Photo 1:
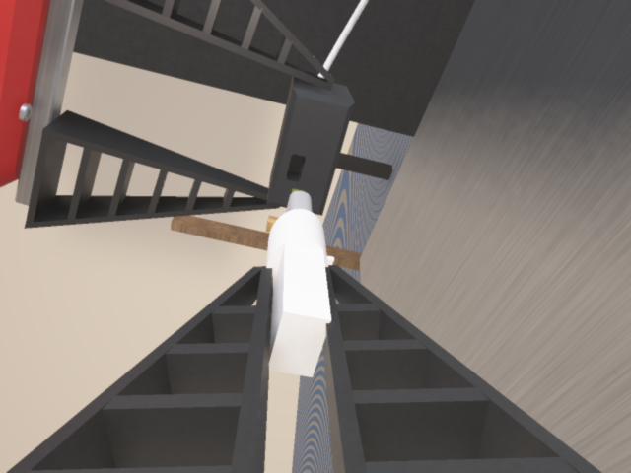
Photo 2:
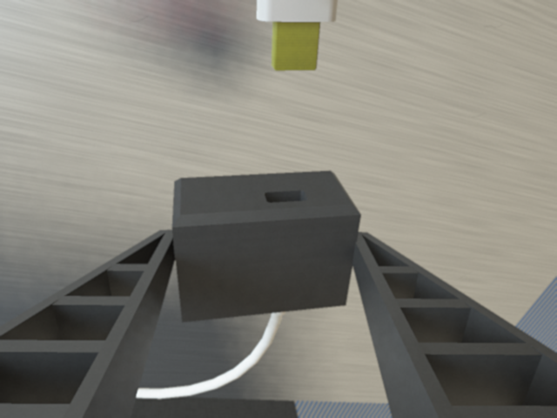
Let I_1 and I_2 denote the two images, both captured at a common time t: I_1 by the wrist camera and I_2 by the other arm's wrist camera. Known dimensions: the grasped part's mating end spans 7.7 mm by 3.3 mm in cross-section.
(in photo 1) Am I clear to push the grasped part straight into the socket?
Yes. It's lined up and straight, so slide it straight in.

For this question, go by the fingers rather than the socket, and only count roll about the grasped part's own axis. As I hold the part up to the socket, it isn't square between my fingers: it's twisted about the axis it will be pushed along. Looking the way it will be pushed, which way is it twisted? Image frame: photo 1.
Clockwise

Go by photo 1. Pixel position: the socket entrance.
(295, 168)

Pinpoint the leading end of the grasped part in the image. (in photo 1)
(295, 202)

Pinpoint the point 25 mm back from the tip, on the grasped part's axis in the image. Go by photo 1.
(296, 249)

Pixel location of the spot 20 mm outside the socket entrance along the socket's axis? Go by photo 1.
(295, 193)

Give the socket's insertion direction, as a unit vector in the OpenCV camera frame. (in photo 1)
[-0.02, -0.46, 0.89]

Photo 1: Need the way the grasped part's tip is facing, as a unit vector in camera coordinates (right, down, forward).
[-0.03, -0.46, 0.89]

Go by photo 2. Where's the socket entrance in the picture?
(285, 196)

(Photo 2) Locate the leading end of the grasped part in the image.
(293, 68)

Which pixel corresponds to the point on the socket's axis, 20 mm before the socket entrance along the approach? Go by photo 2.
(291, 103)

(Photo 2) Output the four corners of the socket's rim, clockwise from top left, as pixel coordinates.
(263, 192), (303, 190), (308, 200), (267, 203)

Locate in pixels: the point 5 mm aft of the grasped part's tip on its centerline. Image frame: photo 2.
(295, 38)

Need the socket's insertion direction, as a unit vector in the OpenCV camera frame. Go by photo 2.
[-0.03, 0.86, 0.52]

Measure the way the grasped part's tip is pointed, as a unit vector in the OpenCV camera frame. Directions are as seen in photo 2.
[-0.03, 0.86, 0.51]

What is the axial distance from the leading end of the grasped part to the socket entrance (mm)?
26 mm

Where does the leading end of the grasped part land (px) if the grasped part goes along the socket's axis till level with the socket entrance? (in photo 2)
(286, 196)

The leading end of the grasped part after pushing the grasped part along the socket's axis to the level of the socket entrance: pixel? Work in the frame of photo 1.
(295, 168)
